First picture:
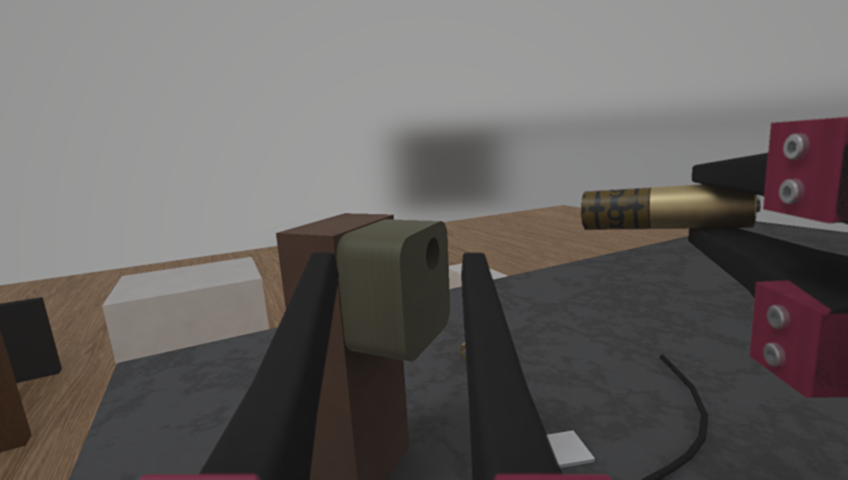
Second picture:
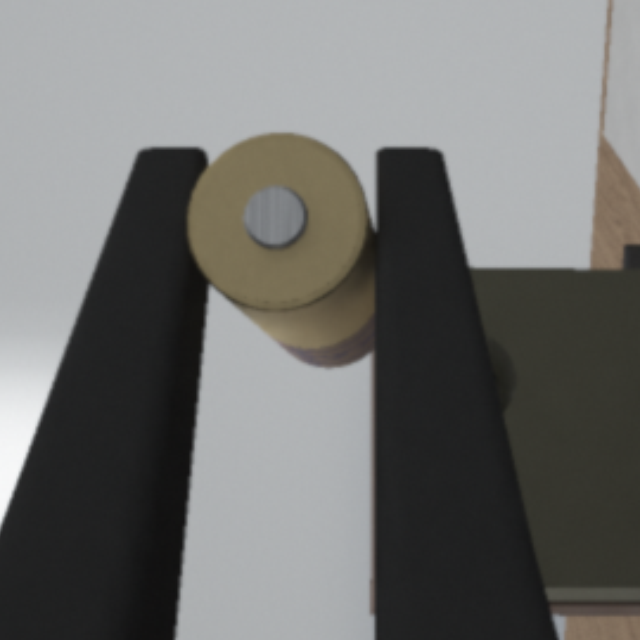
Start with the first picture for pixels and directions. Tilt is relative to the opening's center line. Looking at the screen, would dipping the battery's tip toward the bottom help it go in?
No

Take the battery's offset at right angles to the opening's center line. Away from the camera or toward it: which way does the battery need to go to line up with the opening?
away

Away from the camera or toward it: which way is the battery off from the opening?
toward

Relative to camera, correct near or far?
Far

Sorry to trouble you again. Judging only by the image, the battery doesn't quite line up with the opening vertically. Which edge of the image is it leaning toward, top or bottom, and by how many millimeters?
Top, 20 mm

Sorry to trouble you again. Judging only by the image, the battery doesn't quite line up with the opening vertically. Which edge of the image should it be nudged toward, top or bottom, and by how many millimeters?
Bottom, 20 mm

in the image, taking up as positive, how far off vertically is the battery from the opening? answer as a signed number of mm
+20 mm

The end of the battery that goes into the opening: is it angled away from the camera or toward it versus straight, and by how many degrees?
Away from the camera, 9°

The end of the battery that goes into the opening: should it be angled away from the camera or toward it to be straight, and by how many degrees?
Toward the camera, 9°
